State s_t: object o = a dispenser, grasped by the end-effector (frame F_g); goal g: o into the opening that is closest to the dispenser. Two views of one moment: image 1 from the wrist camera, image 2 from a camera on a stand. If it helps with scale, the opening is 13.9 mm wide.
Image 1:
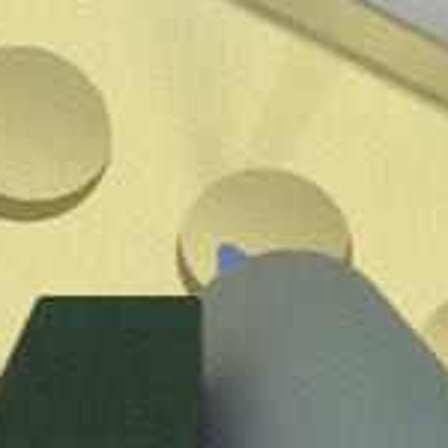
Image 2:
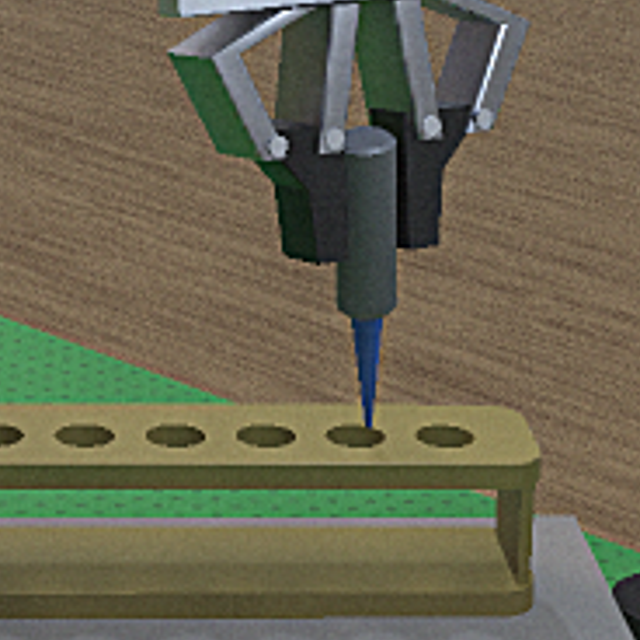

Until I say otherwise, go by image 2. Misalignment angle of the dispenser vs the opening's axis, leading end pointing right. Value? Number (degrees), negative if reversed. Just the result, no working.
3.2

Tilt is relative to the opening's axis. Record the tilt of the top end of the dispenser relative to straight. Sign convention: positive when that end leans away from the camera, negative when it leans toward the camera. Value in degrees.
-9.2°
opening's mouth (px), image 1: (264, 253)
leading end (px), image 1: (226, 252)
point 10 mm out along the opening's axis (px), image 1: (264, 296)
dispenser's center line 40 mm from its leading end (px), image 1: (312, 407)
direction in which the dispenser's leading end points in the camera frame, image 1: [-0.14, -0.25, 0.96]
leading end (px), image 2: (368, 425)
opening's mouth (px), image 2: (355, 436)
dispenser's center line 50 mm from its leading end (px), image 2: (365, 227)
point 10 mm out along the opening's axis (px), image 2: (357, 394)
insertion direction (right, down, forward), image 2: [-0.04, 0.99, 0.11]
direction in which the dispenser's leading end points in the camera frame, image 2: [0.02, 0.96, 0.27]
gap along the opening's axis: 2.2 mm
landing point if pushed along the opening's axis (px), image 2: (368, 435)
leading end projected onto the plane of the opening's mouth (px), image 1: (227, 243)
